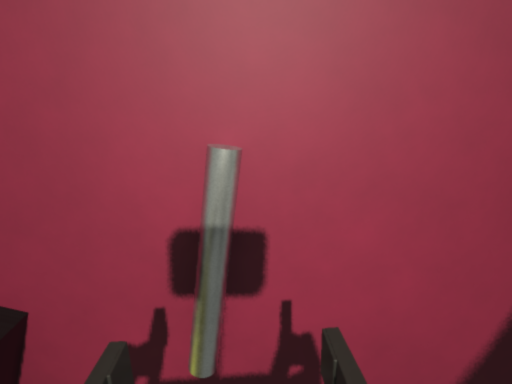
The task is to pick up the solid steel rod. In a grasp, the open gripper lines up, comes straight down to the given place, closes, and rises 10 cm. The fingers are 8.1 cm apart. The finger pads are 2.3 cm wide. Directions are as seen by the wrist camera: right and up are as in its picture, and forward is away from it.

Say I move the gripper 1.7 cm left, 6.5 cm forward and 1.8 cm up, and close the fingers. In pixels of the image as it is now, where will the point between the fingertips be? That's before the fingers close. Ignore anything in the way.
[210, 274]

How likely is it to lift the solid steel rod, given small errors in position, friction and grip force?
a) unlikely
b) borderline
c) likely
a

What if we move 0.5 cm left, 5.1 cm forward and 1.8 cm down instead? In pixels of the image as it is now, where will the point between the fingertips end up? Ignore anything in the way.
[226, 340]

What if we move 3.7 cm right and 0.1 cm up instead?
[314, 353]
